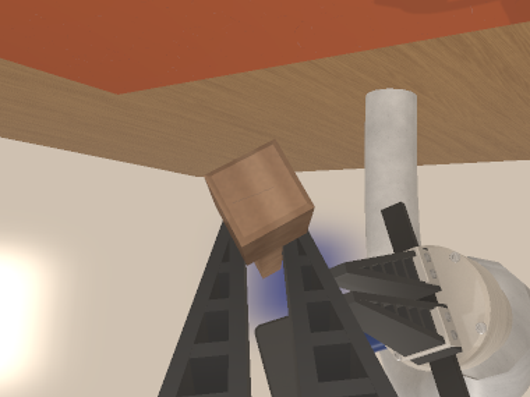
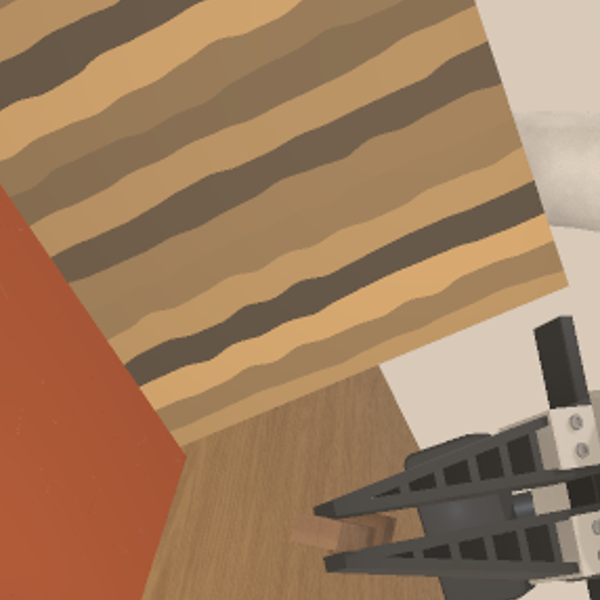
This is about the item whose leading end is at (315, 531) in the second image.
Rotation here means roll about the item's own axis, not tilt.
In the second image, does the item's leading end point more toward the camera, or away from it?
toward
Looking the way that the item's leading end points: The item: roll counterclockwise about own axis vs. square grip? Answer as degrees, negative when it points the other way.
+24
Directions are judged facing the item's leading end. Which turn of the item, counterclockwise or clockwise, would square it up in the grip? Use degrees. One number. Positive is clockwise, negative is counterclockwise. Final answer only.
-24
